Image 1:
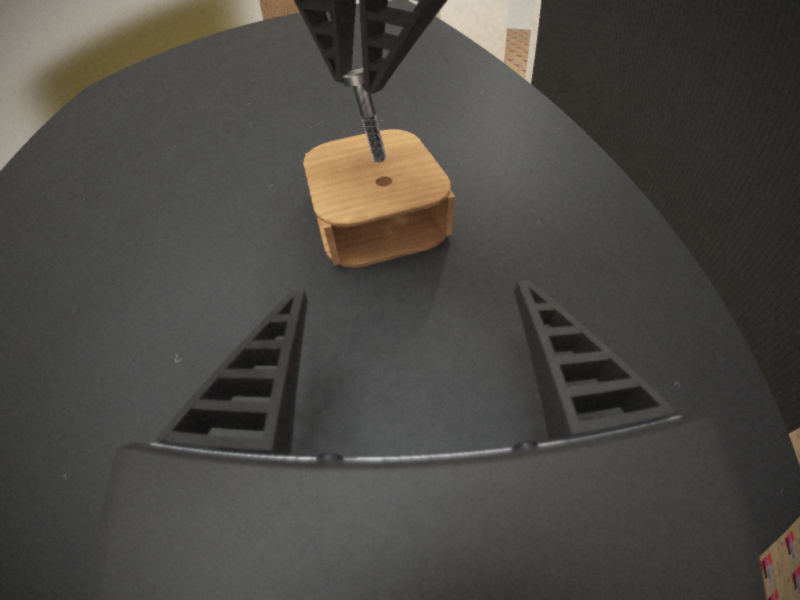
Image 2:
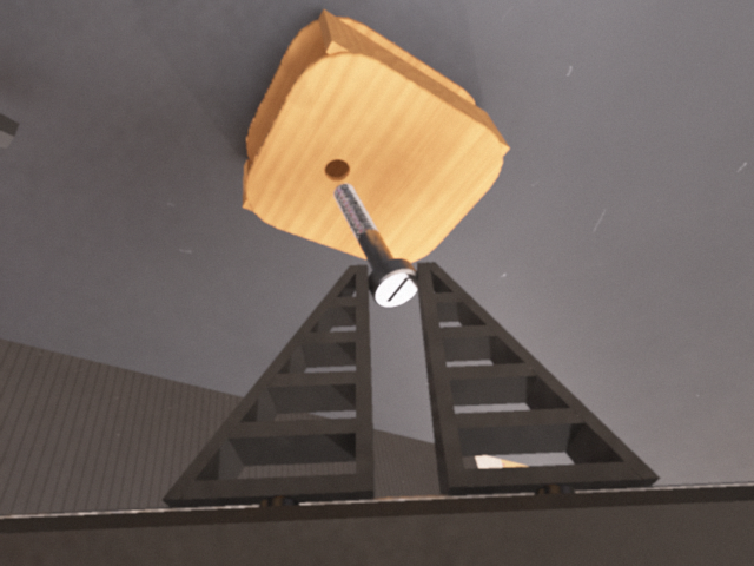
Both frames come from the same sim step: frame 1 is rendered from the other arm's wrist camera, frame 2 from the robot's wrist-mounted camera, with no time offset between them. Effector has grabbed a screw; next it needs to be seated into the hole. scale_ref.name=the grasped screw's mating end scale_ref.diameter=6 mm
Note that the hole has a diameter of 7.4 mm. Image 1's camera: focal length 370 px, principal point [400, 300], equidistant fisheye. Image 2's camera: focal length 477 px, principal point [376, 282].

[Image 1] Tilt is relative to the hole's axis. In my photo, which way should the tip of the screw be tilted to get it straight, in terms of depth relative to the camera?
Away from the camera
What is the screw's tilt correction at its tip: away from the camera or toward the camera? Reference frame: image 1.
The tip needs 8° away from the camera.
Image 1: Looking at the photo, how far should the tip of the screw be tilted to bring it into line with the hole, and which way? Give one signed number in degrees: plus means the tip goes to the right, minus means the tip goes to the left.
-8°
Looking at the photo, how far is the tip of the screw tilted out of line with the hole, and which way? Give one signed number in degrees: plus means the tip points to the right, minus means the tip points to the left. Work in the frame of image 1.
8°
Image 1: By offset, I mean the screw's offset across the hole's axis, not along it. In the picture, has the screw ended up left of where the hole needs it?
Yes
